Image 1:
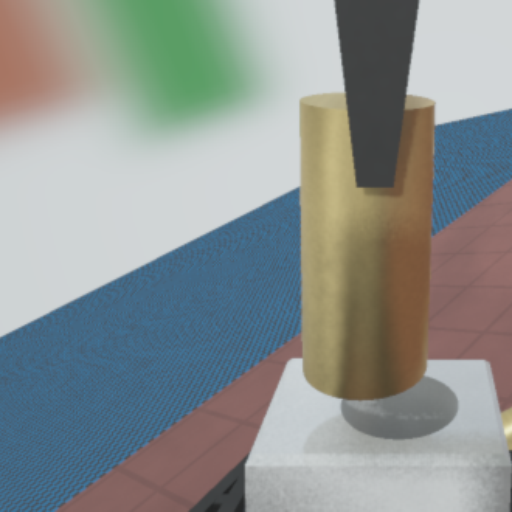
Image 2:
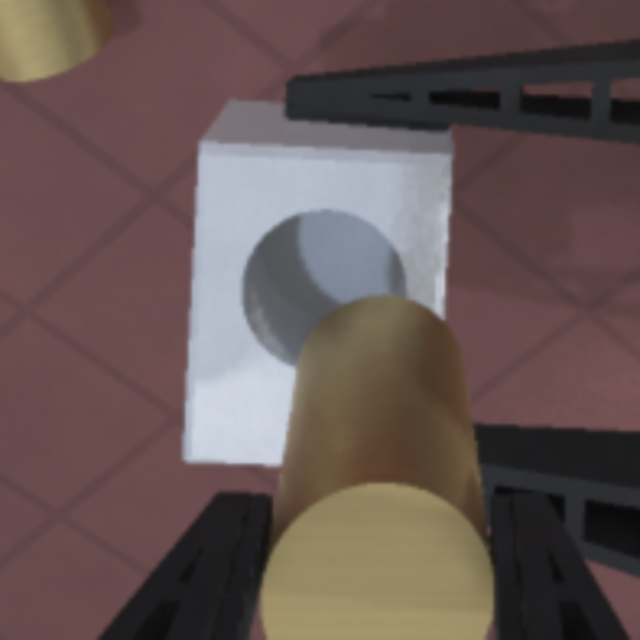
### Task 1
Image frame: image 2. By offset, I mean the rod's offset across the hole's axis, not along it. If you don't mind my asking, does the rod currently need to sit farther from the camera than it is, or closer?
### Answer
closer

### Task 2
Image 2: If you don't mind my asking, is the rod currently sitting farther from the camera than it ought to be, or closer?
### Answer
farther

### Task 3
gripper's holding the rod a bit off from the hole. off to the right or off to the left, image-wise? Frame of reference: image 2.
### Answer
to the right

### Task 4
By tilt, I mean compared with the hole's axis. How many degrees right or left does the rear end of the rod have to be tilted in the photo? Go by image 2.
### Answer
3° left.
